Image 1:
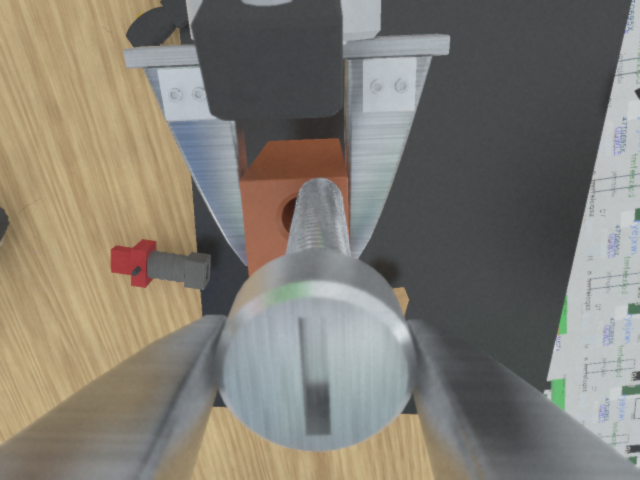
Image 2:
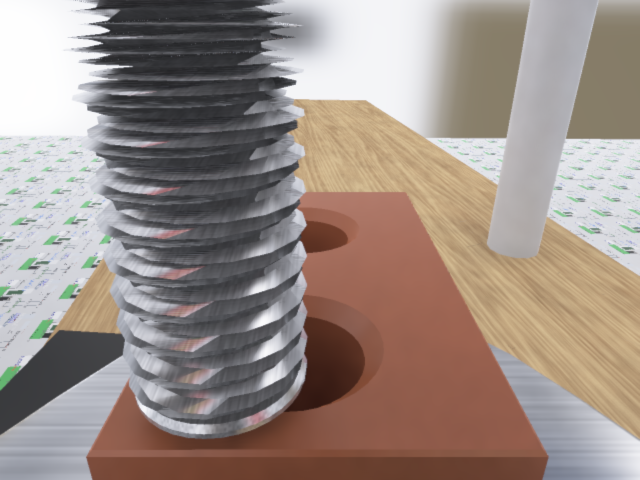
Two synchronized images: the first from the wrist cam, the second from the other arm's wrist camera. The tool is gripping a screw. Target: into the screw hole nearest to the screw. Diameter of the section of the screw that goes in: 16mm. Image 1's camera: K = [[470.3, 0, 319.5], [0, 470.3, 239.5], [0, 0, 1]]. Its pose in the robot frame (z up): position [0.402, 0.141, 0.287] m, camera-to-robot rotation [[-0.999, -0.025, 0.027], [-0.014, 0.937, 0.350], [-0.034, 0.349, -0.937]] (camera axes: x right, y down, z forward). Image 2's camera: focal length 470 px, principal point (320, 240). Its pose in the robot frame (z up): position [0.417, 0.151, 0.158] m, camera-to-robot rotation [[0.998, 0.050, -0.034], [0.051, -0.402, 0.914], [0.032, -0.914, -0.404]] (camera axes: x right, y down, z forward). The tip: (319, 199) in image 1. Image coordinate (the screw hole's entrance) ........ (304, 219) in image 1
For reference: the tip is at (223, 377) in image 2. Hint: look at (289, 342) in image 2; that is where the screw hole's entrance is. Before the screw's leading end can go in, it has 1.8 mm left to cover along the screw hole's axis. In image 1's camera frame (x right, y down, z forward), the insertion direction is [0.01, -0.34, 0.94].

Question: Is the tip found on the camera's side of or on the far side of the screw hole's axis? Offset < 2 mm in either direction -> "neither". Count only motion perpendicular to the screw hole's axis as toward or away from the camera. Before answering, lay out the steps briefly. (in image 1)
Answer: Image 1: tip at (319, 199), screw hole at (304, 219)
Image 2: tip at (223, 377), screw hole at (289, 342)
Let g be the gap along the axis, d the offset away from image 1's camera, and s the offset to the right in image 1
s ≈ 4.8 mm
In image 1 it looks -7.7 mm out along the axis: 0.31 g + 0.95 d - 0.04 s = -7.7
In image 2 it looks -2.9 mm out along the axis: 0.81 g + 0.58 d + 0.11 s = -2.9
Solving: g = 1.9 mm, d = -8.5 mm
Final answer: camera's side

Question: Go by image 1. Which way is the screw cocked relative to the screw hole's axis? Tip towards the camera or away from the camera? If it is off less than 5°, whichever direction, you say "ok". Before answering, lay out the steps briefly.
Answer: If it were straight, the screw would be seen about 15° from end-on
It's seen about 15° from end-on
Its back end leans 15 - 15 = 0°
Final answer: ok

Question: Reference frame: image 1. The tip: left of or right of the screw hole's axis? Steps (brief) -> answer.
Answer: Tip at (319, 199), screw hole at (304, 219)
Gap along the axis ≈ 1.8 mm
Pushed straight in, it lands at (319, 197)
Its miss has a component of 13.5 px right
Scale that way ≈ 2.81 px/mm
Offset = 13.5 / 2.81 = 4.8 mm
Final answer: right
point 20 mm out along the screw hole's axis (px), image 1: (302, 238)
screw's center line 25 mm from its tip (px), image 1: (319, 221)
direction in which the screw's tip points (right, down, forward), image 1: [0.01, -0.34, 0.94]
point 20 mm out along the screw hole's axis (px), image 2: (284, 165)
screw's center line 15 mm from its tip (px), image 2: (208, 230)
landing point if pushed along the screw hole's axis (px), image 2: (224, 392)

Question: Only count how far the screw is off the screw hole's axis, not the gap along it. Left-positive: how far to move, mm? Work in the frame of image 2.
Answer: -6.9 mm

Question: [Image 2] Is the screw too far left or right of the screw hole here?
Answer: left
